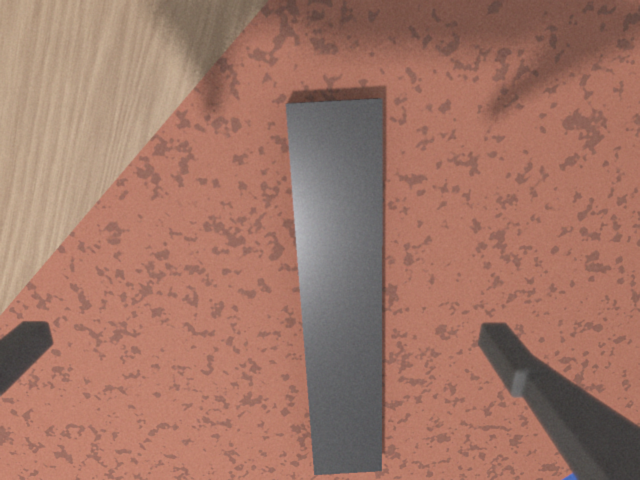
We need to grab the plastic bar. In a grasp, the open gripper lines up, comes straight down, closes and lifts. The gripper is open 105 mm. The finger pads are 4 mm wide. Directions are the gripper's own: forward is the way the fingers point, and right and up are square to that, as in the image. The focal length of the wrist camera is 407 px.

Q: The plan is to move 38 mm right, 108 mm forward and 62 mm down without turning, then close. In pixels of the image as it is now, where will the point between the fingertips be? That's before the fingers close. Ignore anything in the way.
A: [358, 320]

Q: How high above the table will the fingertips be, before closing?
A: 5 mm

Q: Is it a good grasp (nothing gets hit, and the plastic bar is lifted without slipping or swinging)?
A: Yes

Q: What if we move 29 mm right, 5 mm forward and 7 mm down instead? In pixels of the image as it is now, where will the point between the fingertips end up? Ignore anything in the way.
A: [379, 348]

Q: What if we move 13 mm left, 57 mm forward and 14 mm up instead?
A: [246, 211]

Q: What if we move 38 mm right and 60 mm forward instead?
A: [382, 246]

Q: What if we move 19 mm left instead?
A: [191, 332]

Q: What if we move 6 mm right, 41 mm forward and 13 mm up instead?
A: [298, 229]

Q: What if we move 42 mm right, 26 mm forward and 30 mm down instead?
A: [404, 367]

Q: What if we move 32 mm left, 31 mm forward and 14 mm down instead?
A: [180, 317]
